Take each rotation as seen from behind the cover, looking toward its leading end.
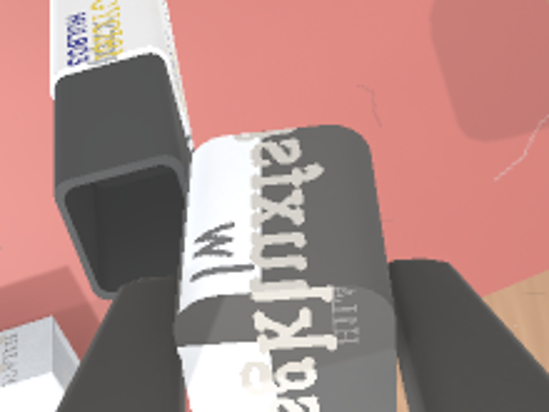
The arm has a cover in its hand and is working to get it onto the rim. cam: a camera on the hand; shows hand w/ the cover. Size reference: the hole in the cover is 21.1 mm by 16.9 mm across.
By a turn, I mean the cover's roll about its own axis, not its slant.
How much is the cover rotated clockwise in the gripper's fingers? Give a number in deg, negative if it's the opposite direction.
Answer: -4.2
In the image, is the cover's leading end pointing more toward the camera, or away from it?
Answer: away
